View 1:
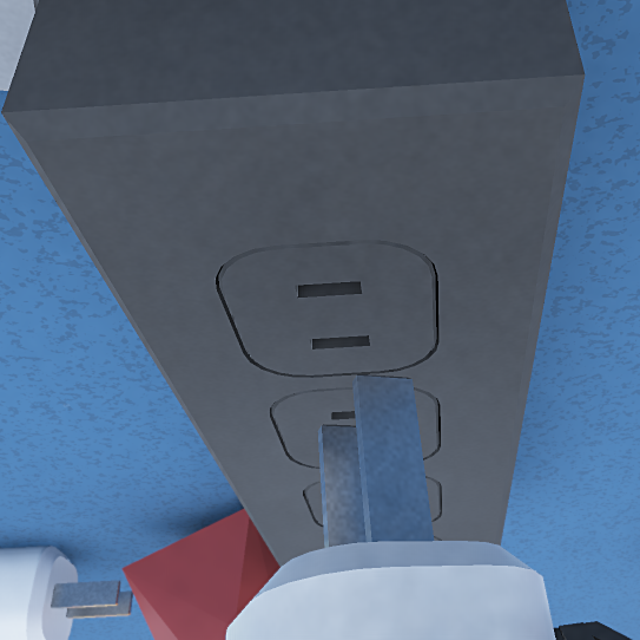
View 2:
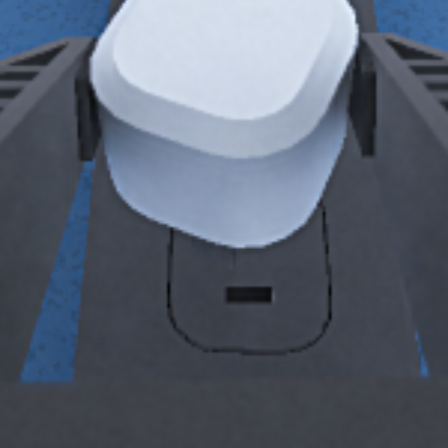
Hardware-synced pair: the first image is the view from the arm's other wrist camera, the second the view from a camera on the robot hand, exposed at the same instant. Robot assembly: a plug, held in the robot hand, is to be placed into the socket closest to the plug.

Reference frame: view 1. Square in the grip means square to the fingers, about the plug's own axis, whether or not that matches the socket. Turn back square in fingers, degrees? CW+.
-24°
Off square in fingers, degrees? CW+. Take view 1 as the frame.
+24°
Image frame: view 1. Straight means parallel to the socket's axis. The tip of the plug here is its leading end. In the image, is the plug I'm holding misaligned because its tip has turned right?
No
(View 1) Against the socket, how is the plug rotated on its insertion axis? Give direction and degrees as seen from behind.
Clockwise 24°
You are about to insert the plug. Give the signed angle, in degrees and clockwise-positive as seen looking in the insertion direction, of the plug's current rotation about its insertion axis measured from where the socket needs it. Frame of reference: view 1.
+24°
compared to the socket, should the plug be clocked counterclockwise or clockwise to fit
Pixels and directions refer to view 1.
counterclockwise
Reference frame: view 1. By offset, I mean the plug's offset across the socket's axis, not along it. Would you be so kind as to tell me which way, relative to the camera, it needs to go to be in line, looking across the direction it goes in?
Away from the camera
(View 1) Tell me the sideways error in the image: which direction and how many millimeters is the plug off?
Right, 3 mm
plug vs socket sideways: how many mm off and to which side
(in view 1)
3 mm, right
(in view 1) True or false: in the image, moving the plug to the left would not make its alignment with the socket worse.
True
